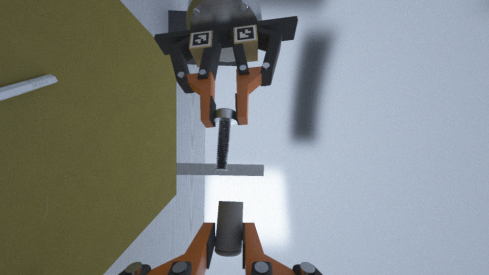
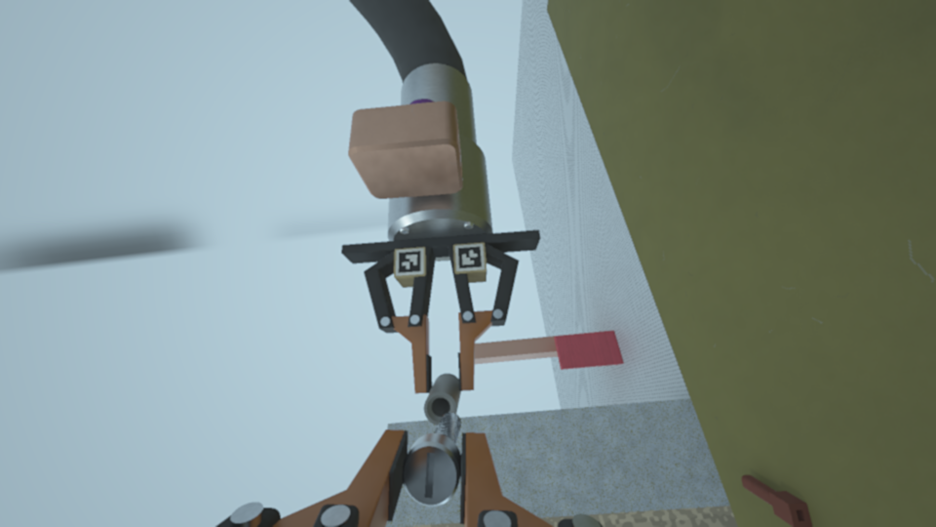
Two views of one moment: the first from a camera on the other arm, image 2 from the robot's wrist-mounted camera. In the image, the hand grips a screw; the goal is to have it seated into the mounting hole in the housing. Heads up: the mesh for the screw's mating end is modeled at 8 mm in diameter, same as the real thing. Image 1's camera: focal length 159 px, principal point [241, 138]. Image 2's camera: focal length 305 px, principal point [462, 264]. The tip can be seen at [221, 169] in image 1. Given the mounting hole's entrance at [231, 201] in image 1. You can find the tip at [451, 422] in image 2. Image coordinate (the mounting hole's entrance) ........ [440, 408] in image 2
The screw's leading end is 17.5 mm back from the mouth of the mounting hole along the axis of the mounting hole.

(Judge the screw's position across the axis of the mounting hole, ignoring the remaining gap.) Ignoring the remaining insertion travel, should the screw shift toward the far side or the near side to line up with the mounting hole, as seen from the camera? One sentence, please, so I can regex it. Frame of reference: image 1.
It should shift toward the far side.
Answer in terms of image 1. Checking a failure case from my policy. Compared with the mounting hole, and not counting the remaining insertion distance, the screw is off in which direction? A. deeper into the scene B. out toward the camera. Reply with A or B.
B
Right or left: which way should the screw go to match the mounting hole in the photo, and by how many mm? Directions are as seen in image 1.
Right, 7.2 mm
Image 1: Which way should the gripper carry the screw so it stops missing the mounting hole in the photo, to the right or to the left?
It should carry it to the right.
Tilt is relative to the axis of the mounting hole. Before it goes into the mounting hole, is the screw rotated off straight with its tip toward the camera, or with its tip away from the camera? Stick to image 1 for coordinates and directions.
It's rotated with its tip away from the camera.
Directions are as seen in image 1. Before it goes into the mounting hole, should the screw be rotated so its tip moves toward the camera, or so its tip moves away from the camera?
It should be rotated so its tip moves toward the camera.
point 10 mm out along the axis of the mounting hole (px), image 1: [232, 183]
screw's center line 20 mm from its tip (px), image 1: [223, 137]
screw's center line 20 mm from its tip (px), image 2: [441, 445]
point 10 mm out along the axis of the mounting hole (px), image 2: [436, 420]
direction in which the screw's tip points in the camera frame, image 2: [0.11, 0.16, 0.98]
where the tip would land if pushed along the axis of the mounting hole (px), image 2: [455, 402]
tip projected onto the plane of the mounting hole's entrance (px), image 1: [218, 200]
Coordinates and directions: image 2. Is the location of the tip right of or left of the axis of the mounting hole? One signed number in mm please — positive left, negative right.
-5.7
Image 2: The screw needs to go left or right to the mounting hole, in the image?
Left
